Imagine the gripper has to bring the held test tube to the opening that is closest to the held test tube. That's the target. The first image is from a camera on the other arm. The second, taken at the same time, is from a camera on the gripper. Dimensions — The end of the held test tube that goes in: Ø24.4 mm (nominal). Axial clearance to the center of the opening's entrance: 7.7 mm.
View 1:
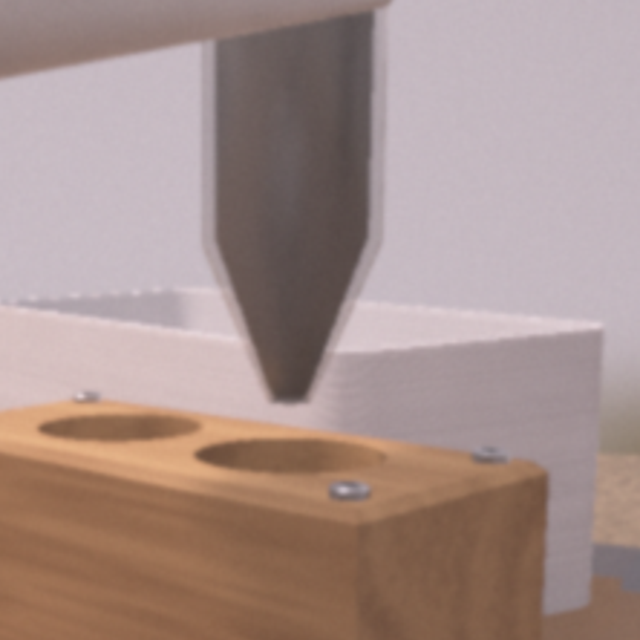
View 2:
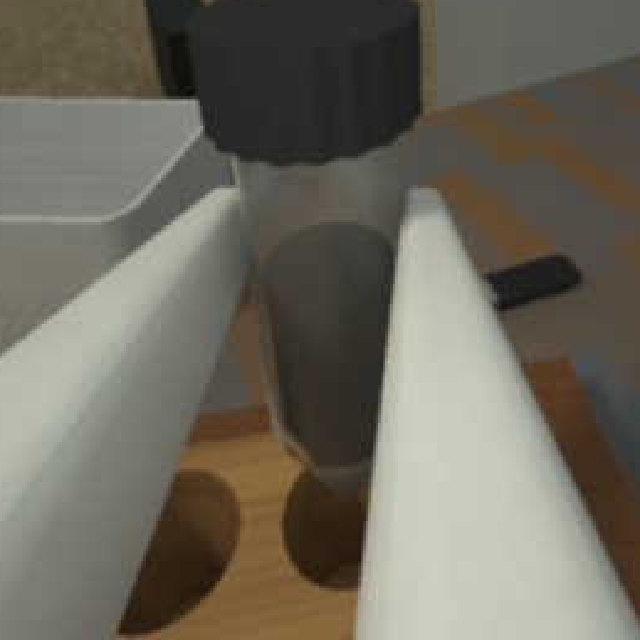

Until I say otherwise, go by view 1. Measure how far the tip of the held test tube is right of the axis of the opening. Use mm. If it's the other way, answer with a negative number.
0.0
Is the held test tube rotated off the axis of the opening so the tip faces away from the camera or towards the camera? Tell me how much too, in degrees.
0.0°
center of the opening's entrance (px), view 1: (288, 454)
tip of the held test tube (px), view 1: (289, 401)
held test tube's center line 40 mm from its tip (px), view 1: (292, 108)
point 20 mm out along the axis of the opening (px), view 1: (290, 313)
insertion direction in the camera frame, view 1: [0.03, 0.98, 0.19]
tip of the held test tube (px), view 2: (349, 481)
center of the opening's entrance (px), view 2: (352, 507)
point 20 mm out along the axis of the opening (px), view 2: (345, 436)
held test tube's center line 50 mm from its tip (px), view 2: (330, 273)
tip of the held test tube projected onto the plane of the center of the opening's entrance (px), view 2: (351, 507)
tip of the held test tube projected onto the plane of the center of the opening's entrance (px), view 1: (288, 454)
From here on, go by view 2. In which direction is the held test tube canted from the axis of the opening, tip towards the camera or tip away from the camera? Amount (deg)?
0.0°
